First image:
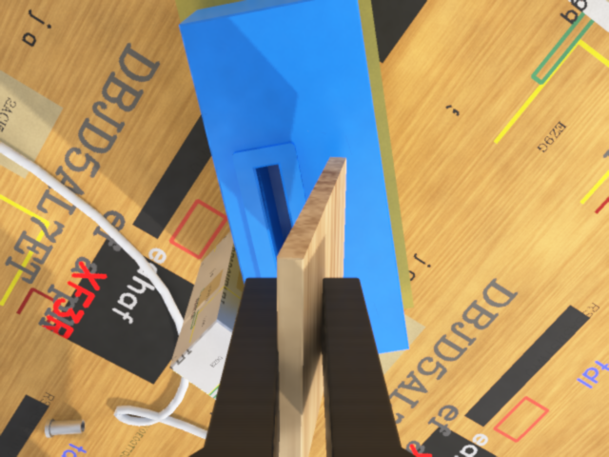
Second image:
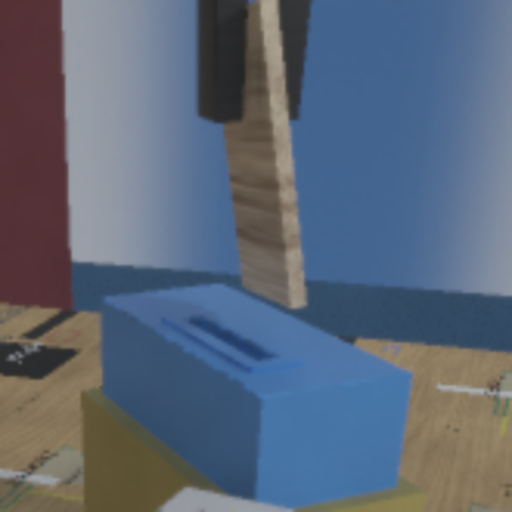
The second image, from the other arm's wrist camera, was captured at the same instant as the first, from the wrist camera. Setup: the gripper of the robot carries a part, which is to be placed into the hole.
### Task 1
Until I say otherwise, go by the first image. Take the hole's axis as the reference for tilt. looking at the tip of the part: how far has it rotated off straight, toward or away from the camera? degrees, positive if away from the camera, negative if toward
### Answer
+6°
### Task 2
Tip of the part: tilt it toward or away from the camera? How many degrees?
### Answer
Toward, 6°
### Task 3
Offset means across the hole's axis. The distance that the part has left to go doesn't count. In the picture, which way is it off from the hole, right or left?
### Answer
right
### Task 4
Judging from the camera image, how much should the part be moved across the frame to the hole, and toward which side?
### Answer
14.3 mm toward the left
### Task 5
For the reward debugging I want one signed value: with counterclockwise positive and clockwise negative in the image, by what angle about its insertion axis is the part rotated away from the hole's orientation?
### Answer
-11°
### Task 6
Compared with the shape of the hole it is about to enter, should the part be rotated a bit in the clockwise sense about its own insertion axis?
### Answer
No
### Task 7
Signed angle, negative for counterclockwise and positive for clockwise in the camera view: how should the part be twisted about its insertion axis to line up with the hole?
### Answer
-11°
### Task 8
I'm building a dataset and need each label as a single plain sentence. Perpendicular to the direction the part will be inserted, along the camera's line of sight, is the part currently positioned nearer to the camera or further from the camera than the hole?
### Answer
It is positioned nearer to the camera.
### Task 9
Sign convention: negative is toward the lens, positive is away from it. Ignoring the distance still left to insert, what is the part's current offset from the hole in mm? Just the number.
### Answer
-5.4
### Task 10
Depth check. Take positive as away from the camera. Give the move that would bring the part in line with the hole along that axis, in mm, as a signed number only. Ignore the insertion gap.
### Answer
+5.4
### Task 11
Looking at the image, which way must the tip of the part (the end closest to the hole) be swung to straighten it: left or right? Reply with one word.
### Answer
left
